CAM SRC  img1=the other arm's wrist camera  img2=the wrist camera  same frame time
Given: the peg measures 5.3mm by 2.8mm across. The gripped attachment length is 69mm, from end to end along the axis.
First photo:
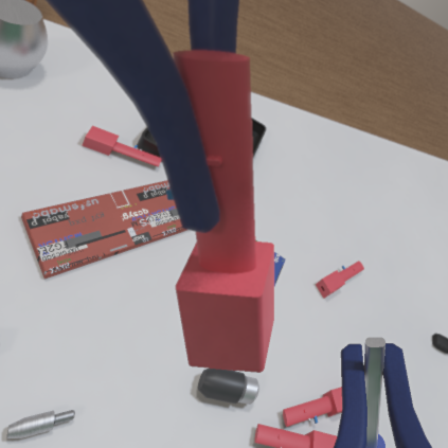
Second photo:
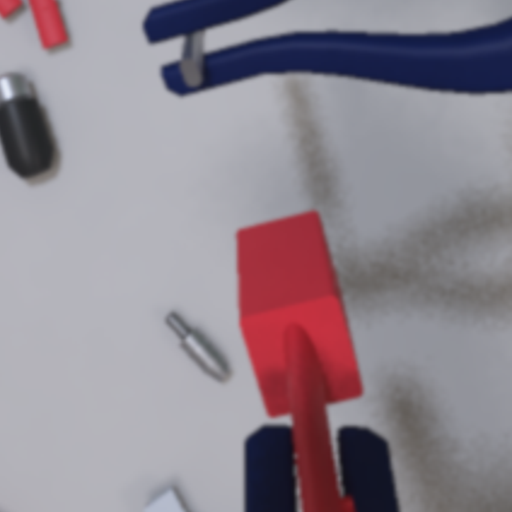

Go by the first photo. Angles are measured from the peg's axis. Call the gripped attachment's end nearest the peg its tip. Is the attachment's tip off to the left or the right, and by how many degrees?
The left, 4°

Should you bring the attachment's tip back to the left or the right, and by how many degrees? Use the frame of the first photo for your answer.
The right, 4°

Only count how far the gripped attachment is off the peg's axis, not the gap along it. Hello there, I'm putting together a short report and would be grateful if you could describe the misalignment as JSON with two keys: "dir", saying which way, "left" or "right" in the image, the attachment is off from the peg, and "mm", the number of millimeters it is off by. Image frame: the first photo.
{"dir": "left", "mm": 34.6}

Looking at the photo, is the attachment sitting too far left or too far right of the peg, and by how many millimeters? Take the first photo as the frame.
Too far left, 34.6 mm

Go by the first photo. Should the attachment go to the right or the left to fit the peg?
It should go to the right.

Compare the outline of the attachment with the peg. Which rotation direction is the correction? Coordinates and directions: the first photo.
Counterclockwise

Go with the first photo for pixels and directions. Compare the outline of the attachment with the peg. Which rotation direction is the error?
Clockwise

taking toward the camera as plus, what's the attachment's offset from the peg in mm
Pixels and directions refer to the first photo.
+2.7 mm

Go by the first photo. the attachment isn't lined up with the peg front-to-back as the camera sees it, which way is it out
forward, toward the camera

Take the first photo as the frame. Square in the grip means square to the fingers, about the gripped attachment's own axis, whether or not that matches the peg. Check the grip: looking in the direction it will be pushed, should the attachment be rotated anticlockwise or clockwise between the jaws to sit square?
It should be rotated clockwise between the jaws.

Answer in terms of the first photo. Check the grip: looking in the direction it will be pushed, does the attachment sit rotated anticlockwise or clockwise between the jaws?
It sits rotated anticlockwise between the jaws.

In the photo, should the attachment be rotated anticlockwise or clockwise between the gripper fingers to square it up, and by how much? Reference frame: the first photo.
It should be rotated 16° clockwise between the fingers.

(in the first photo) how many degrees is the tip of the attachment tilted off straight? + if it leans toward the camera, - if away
-2°
